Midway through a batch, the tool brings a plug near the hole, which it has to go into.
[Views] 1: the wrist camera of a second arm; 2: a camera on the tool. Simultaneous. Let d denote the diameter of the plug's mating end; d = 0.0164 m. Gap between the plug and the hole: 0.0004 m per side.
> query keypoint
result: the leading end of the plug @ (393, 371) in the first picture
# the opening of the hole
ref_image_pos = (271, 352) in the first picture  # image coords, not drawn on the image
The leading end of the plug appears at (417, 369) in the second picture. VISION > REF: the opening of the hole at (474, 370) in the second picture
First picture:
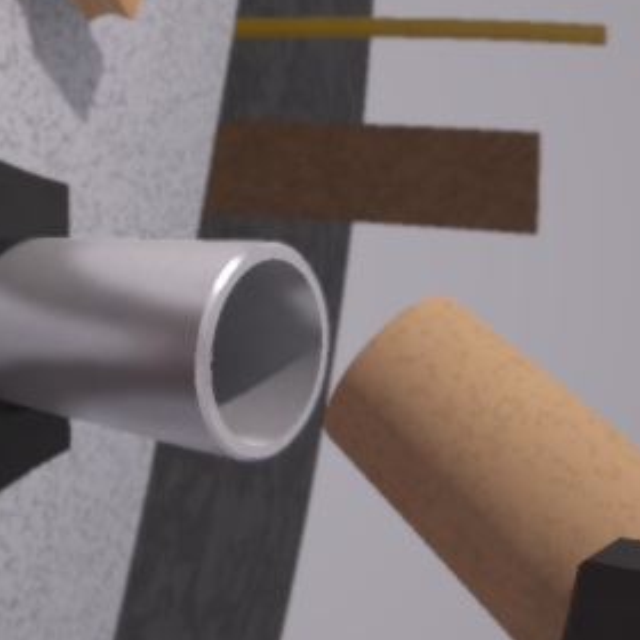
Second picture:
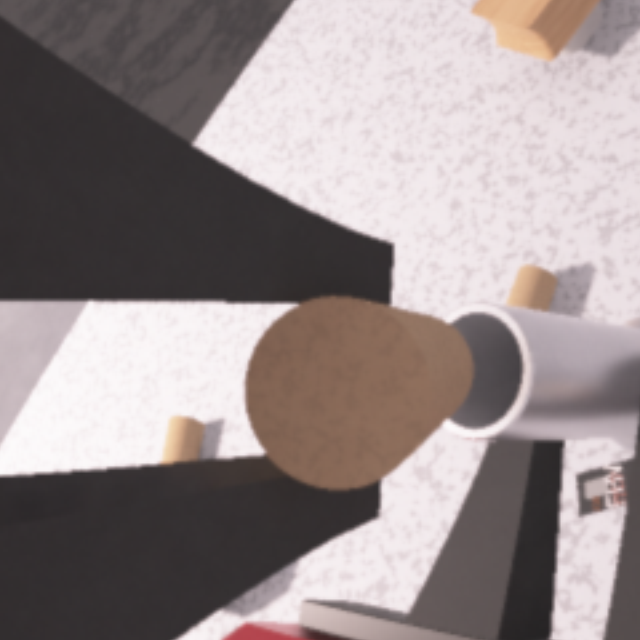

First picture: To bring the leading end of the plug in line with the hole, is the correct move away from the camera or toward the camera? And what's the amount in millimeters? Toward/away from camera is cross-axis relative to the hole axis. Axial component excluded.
0 mm
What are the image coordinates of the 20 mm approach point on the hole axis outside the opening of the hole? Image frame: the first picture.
(473, 376)
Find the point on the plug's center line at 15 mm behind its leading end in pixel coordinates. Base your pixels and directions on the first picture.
(523, 492)
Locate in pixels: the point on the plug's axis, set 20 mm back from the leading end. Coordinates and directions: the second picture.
(389, 377)
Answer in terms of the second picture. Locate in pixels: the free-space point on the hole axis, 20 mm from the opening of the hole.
(380, 363)
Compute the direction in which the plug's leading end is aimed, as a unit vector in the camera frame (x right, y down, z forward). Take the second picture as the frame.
[0.18, 0.00, 0.98]
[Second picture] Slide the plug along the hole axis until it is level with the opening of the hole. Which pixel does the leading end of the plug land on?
(475, 374)
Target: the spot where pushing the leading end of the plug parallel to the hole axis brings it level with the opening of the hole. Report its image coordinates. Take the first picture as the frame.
(267, 355)
